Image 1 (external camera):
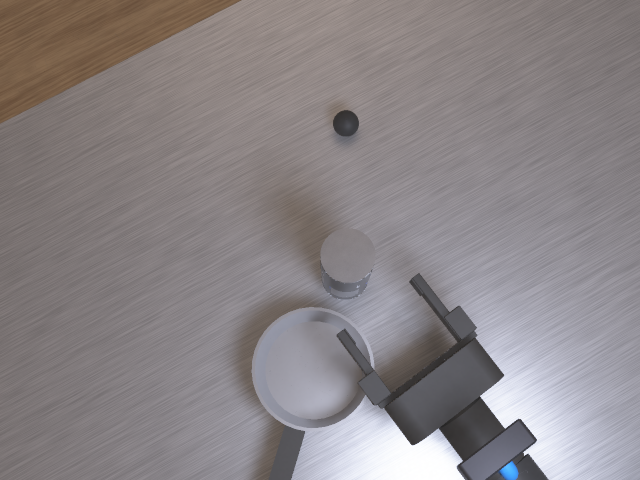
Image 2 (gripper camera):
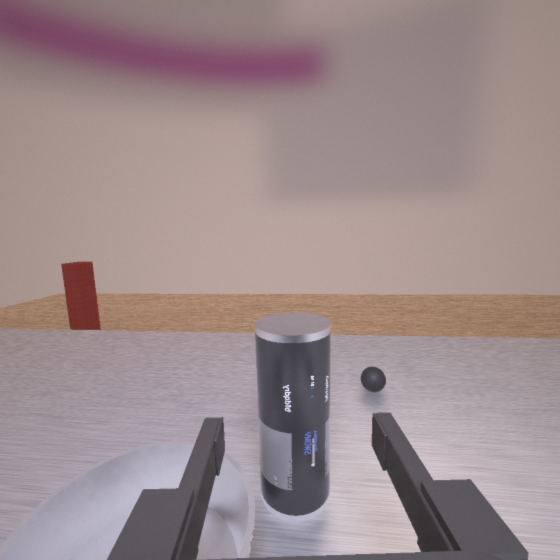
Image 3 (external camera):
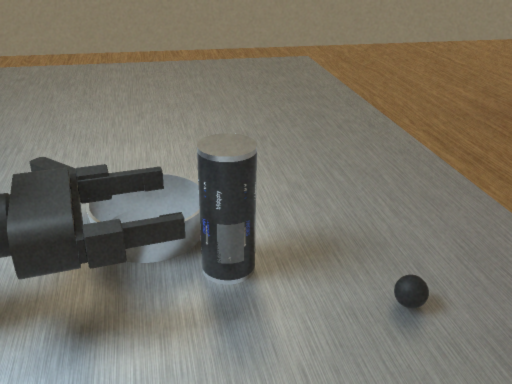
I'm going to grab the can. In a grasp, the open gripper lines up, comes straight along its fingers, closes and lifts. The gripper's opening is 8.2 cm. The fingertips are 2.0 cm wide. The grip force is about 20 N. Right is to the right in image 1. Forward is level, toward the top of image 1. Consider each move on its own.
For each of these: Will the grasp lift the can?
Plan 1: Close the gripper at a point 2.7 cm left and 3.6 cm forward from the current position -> Yes
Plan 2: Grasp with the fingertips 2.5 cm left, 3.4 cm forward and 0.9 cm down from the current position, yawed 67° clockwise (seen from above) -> Yes
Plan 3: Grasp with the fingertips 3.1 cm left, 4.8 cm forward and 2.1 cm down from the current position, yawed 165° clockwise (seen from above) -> Yes
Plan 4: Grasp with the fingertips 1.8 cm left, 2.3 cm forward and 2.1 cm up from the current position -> No
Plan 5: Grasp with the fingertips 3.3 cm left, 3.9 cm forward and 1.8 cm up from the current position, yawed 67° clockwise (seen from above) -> Yes
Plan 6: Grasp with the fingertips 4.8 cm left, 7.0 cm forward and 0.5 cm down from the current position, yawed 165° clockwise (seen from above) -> No
